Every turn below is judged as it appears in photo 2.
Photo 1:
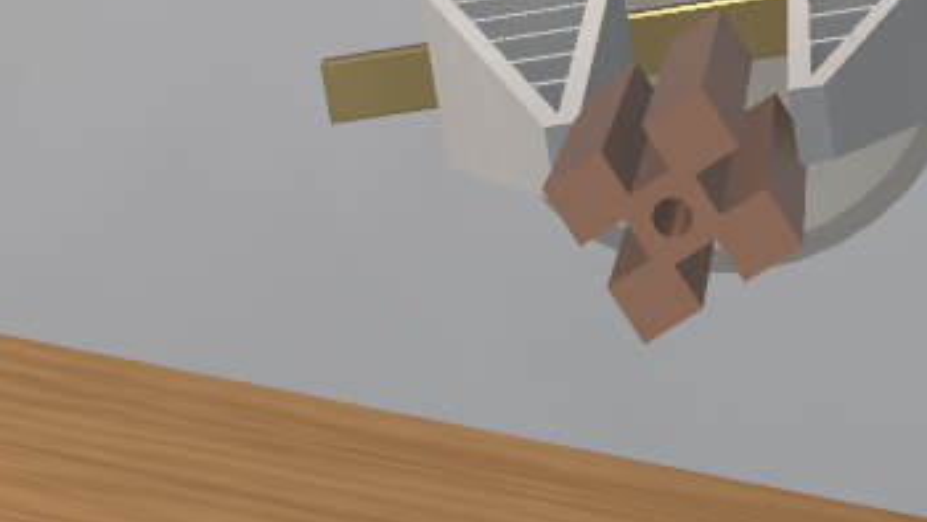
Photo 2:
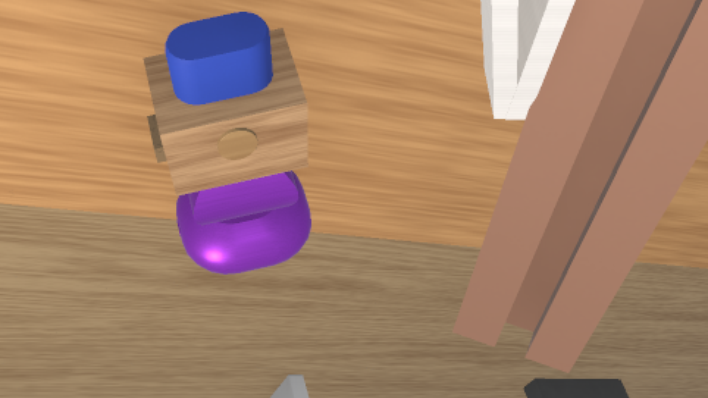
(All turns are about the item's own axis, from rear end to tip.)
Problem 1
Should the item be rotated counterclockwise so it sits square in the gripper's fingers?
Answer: yes
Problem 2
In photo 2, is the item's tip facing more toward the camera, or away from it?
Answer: away
